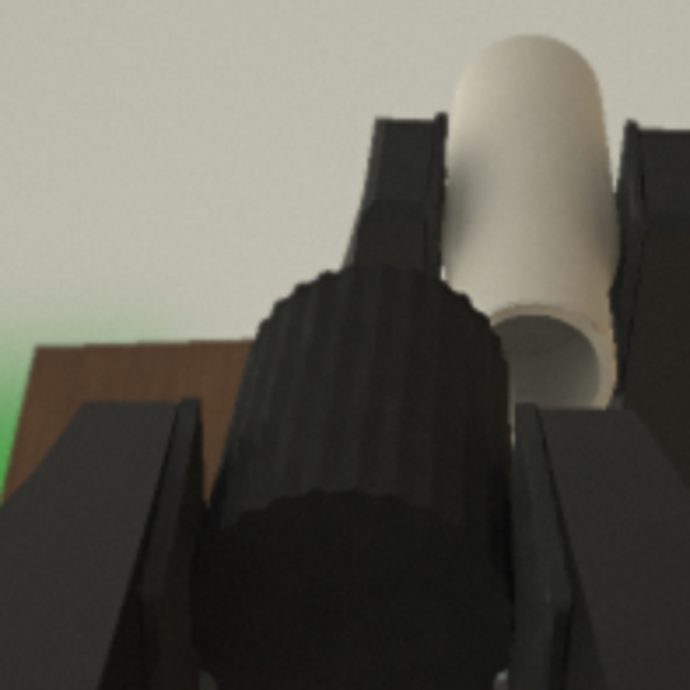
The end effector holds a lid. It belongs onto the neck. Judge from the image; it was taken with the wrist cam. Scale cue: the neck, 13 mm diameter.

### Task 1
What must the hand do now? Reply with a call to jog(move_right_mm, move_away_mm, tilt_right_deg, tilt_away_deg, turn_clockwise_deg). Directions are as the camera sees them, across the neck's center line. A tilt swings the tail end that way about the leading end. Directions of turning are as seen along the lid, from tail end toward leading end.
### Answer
jog(11.4, 4.2, -1, -1, 0)

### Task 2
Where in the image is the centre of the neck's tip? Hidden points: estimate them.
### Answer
[531, 375]

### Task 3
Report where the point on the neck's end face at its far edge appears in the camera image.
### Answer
[524, 446]

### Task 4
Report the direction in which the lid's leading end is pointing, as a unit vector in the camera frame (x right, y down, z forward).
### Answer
[0.09, -0.54, 0.84]

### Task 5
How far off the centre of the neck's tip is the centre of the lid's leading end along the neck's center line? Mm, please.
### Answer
10 mm

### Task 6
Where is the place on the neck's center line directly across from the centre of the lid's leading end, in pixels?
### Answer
[532, 442]

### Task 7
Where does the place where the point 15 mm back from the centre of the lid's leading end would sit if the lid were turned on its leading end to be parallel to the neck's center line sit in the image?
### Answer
[358, 498]

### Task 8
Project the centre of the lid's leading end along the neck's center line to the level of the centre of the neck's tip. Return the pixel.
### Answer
[387, 318]
